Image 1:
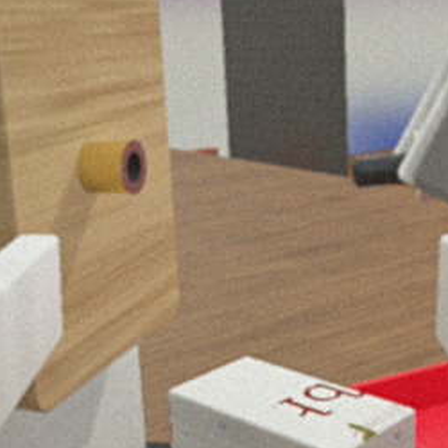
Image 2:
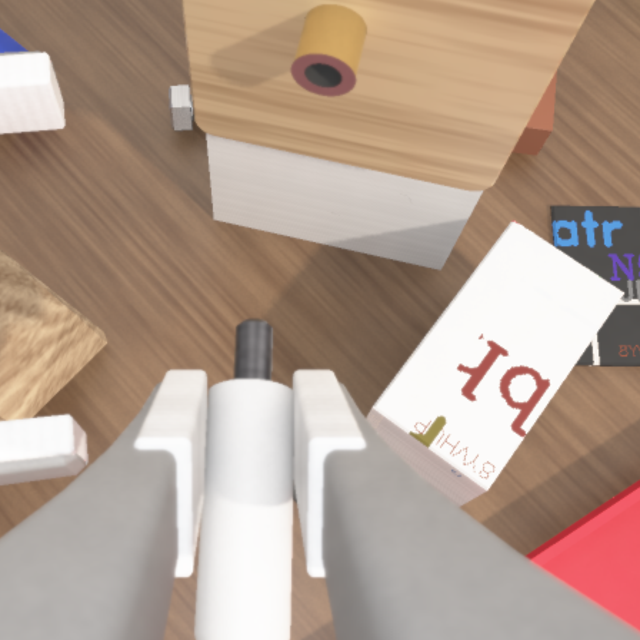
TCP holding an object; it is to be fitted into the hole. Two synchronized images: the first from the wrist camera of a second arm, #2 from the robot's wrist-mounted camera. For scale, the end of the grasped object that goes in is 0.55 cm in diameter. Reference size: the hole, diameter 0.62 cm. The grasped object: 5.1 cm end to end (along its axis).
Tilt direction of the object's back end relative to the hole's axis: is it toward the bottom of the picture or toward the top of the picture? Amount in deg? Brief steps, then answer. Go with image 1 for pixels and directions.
Tip at (352,173)
10 mm back along its center line: (410,167)
If it were straight, that would be at (409,174)
The difference has a component of 6.8 px toward the top of the picture
At about 5.83 px/mm, that's 6.8 / 5.83 = 1.2 mm
Its back end leans asin(1.2 / 10) = 7° that way, so its tip points toward the bottom of the picture
Answer: 7° up
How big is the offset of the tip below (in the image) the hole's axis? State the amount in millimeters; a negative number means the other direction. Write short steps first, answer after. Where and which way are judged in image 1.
Tip at (352,173), hole at (134,167)
Gap along the axis ≈ 43.3 mm
Pushed straight in, it lands at (132,170)
Its miss has a component of 2.9 px toward the bottom of the picture
Scale that way ≈ 5.21 px/mm
Offset = 2.9 / 5.21 = 0.6 mm
Answer: +0.6
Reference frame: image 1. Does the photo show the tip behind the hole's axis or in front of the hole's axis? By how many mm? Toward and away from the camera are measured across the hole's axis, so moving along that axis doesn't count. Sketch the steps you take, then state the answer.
Image 1: tip at (352,173), hole at (134,167)
Image 2: tip at (254,323), hole at (323,75)
Let g be the gap along the axis, d the offset away from image 1's camera, and s the offset downward in image 1
s ≈ 0.5 mm
In image 1 it looks 37.9 mm out along the axis: 0.89 g + 0.47 d = 37.9
In image 2 it looks -0.8 mm across the axis (right is positive): 0.99 d - 0.1 s = -0.8
Solving: g = 43.0 mm, d = -0.8 mm
Answer: 0.8 mm in front
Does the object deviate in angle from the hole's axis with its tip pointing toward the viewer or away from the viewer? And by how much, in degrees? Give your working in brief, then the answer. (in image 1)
If it were straight, the object would be seen about 77° from end-on
It's seen about 87° from end-on
Its back end leans 87 - 77 = 10° away from the viewer, so its tip points toward the viewer
Answer: 10° toward
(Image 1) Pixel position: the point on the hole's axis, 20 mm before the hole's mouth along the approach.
(230,168)
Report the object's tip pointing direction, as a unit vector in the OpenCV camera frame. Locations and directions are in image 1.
[-0.98, 0.09, 0.18]
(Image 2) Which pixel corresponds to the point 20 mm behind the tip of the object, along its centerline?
(249,455)
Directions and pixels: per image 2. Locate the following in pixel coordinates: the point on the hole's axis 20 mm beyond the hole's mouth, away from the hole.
(295,185)
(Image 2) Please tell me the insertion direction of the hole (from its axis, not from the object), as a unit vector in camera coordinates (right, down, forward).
[0.24, -0.93, 0.27]
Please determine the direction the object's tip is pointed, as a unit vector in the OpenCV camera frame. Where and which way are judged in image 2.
[0.04, -0.93, 0.36]
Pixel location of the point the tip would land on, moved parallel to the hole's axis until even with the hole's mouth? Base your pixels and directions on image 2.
(318,76)
